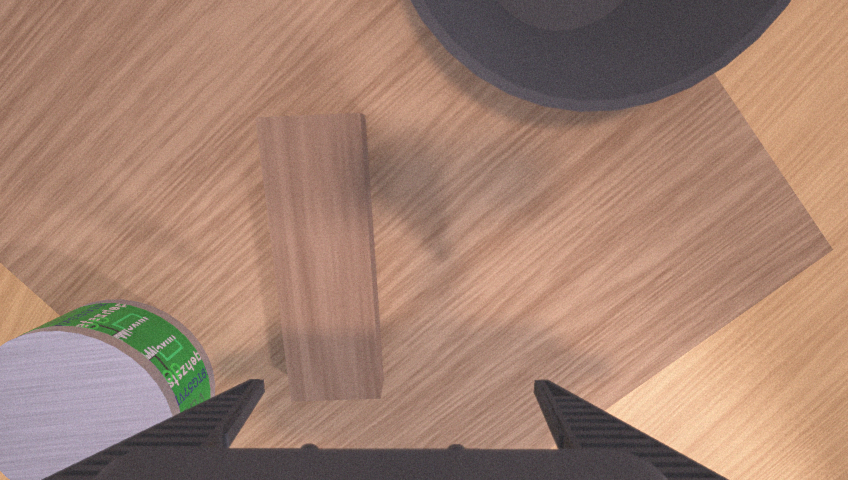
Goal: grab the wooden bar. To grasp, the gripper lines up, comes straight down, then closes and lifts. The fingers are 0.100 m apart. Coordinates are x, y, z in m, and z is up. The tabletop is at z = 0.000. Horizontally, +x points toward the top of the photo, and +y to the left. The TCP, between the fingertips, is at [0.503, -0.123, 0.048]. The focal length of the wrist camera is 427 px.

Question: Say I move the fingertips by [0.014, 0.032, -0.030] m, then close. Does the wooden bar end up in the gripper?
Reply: No

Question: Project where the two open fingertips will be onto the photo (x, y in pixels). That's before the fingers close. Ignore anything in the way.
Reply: [212, 318] and [443, 319]

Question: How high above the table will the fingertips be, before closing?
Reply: 0.019 m
